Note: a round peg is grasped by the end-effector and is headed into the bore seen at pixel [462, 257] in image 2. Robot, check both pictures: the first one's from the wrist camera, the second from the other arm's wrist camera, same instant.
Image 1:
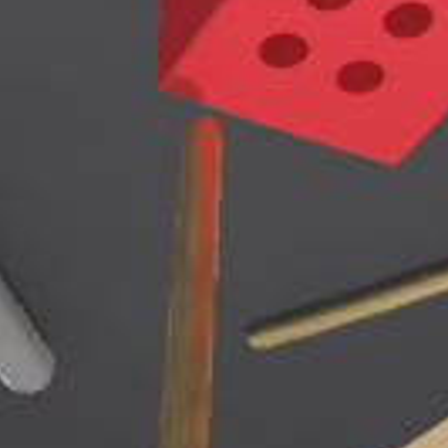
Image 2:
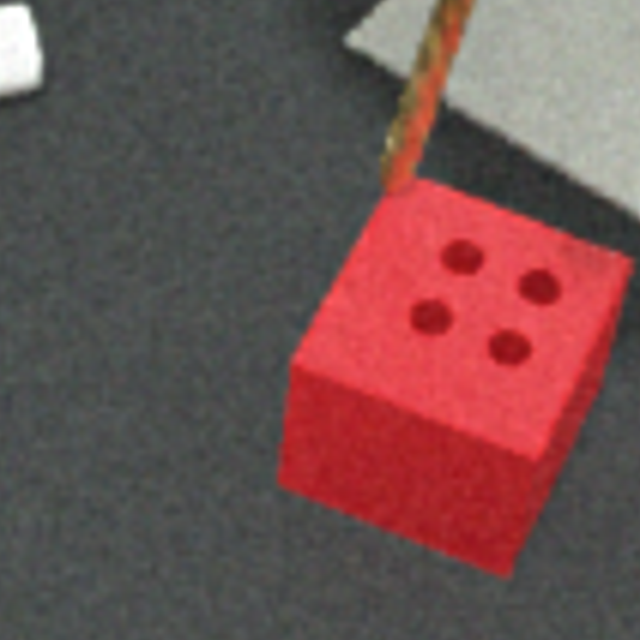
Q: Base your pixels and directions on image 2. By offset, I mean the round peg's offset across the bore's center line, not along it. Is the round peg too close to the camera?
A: No.
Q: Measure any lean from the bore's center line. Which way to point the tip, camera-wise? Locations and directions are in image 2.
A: Away from the camera.
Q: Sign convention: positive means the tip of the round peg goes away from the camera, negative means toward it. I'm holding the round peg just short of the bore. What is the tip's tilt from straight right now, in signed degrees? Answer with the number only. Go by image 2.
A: -4
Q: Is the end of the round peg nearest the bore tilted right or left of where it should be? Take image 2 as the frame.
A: left
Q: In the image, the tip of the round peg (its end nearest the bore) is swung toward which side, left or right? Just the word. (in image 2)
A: left
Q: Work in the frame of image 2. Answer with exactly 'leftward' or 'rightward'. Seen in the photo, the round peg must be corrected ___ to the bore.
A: rightward
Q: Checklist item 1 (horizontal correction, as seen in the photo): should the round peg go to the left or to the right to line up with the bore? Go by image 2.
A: Right
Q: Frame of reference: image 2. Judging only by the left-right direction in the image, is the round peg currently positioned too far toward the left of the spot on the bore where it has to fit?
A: Yes
